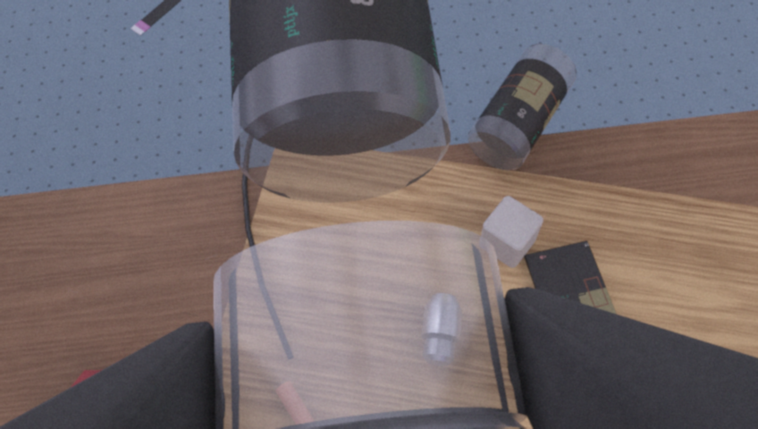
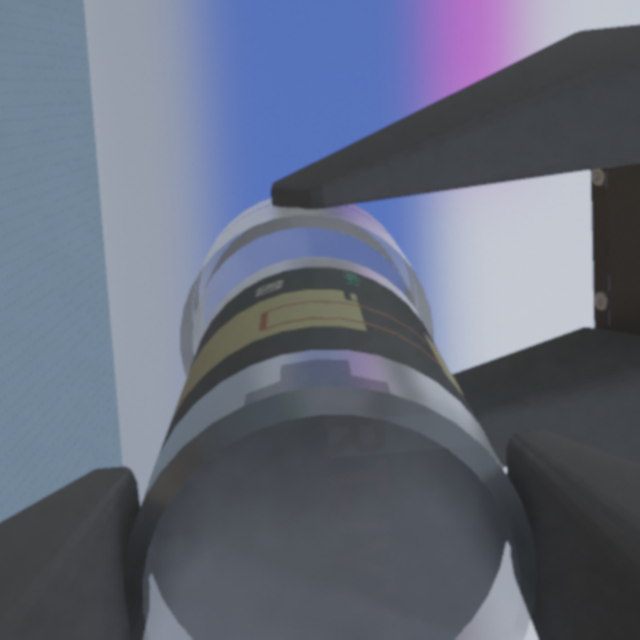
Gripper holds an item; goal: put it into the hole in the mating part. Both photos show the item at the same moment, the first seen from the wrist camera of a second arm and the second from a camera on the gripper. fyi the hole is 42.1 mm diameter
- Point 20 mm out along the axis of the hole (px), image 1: x=345, y=170
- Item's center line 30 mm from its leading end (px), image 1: x=331, y=26
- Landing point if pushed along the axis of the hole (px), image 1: x=356, y=274
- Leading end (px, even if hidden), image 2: x=315, y=371
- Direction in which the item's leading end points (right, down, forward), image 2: [-0.05, -0.20, 0.98]
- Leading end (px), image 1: x=344, y=161
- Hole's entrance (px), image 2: x=307, y=341
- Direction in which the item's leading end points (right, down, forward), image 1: [0.11, 0.91, -0.39]
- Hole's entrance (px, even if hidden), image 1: x=356, y=276
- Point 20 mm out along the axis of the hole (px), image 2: x=309, y=369
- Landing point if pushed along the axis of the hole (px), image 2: x=312, y=341
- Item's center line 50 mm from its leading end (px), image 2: x=324, y=481
